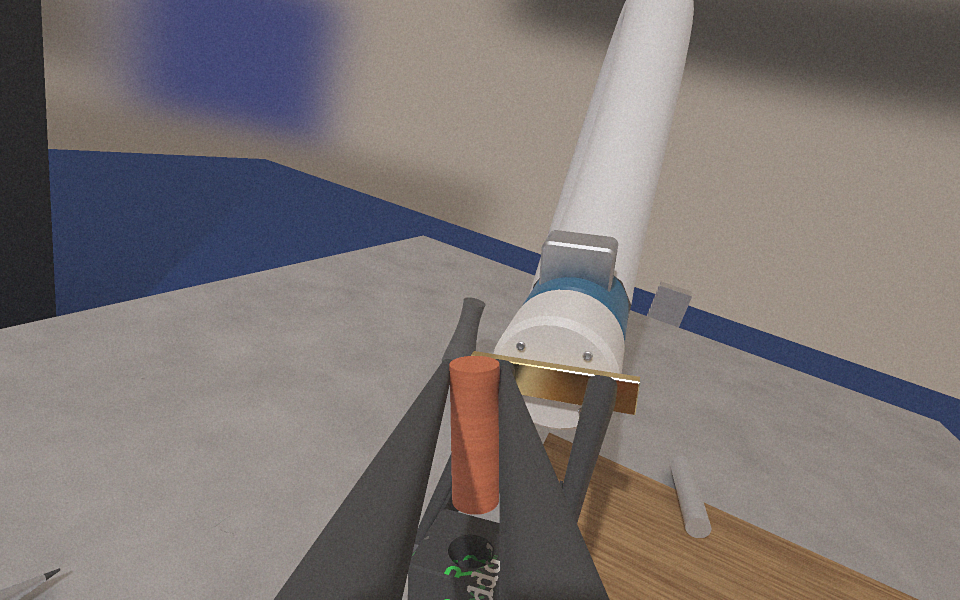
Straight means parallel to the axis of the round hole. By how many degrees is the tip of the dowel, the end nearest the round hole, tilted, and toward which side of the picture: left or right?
3° to the right
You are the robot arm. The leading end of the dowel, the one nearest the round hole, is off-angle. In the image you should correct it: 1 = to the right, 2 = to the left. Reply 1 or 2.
2
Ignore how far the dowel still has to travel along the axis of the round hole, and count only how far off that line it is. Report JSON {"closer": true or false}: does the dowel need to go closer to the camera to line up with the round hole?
{"closer": false}
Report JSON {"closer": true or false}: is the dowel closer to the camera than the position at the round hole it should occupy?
{"closer": true}
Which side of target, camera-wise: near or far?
Near.
